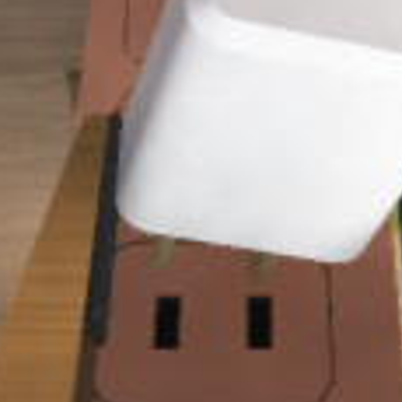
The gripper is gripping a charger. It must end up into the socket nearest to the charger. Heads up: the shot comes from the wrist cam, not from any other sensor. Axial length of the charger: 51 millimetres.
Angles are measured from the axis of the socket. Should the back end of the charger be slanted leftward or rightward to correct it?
It should be slanted leftward.
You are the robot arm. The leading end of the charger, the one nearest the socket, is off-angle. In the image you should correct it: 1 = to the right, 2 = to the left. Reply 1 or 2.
1
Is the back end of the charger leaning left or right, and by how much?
Right, 16.9°
